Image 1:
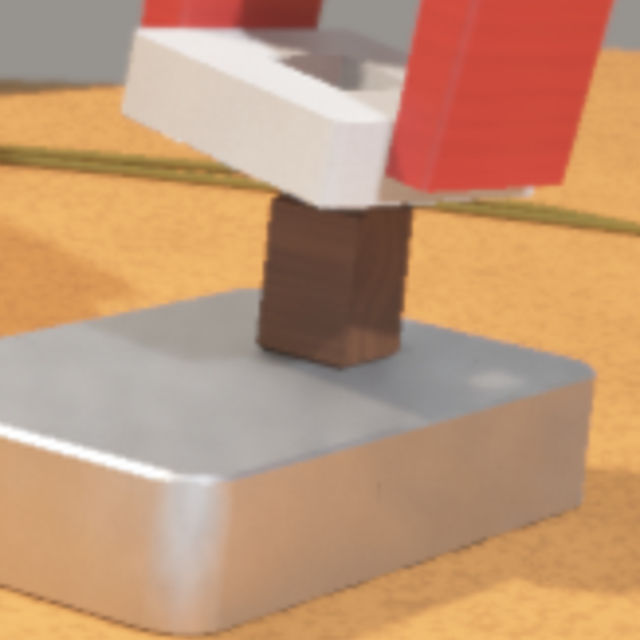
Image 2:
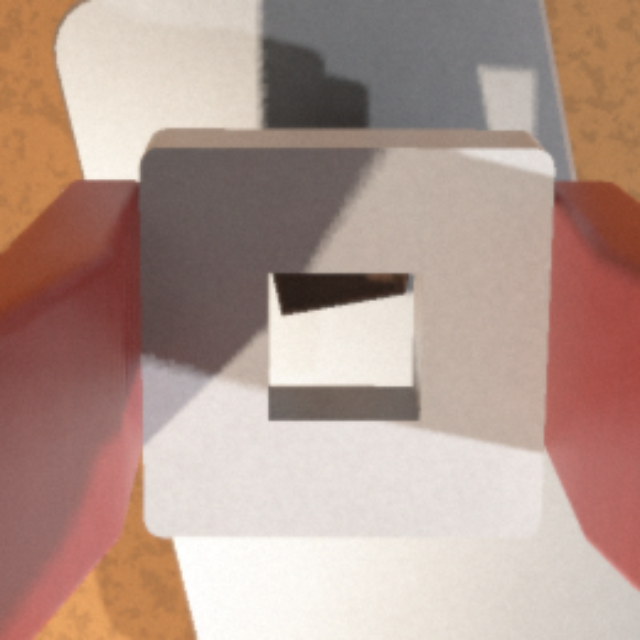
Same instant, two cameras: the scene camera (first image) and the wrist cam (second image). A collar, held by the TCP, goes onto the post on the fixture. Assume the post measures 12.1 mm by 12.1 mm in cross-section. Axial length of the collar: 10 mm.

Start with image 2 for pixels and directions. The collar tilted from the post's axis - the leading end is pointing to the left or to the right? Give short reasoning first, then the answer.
Leading end at (341, 316)
10 mm back along its center line: (345, 348)
If it were straight, that would be at (331, 350)
The difference has a component of 12.6 px to the right
At about 11.7 px/mm, that's 12.6 / 11.7 = 1.1 mm
Its rear end leans asin(1.1 / 10) = 6° that way, so its leading end points to the left
So: Left
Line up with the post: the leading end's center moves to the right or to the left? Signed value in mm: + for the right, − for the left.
-3.1
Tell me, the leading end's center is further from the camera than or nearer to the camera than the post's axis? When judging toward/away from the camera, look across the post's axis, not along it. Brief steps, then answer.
Image 2: leading end at (341, 316), post at (329, 247)
Image 1: leading end at (326, 155), post at (343, 197)
Let g be the gap along the axis, d the offset away from image 2's camera, and s the offset to the right in image 2
s ≈ 3.1 mm
In image 2 it looks 5.6 mm out along the axis: 0.26 g + 0.96 d - 0.04 s = 5.6
In image 1 it looks 4.5 mm out along the axis: 0.98 g - 0.09 d - 0.16 s = 4.5
Solving: g = 5.5 mm, d = 4.5 mm
So: Further
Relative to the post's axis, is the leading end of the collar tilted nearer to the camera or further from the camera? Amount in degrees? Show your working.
Leading end at (341, 316)
10 mm back along its center line: (345, 348)
If it were straight, that would be at (331, 350)
The difference has a component of 5.6 px nearer to the camera
At about 11.11 px/mm, that's 5.6 / 11.11 = 0.5 mm
Its rear end leans asin(0.5 / 10) = 3° that way, so its leading end points further from the camera
So: Further, 3°
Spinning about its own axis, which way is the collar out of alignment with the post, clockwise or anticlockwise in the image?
It's out clockwise.
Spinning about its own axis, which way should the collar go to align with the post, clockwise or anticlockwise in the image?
It should go anticlockwise.
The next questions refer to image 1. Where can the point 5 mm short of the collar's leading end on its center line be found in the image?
(335, 112)
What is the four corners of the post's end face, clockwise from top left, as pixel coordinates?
(280, 193), (329, 184), (405, 201), (357, 210)
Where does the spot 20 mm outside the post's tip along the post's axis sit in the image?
(361, 24)
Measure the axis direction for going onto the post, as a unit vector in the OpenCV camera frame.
[-0.10, 0.99, 0.13]
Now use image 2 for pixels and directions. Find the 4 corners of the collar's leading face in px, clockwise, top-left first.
(147, 127), (538, 129), (524, 496), (152, 495)
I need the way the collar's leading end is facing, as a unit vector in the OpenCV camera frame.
[-0.01, -0.22, 0.98]
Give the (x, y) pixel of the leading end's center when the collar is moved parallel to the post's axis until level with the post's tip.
(346, 300)
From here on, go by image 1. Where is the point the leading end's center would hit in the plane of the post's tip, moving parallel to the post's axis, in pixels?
(321, 202)
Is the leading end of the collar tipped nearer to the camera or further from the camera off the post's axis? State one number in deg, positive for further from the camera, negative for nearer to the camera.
4
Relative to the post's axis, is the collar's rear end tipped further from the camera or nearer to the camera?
Nearer
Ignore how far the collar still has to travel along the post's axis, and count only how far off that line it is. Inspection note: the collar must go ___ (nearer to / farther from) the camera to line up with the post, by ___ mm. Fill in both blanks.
Farther from, 4.8 mm
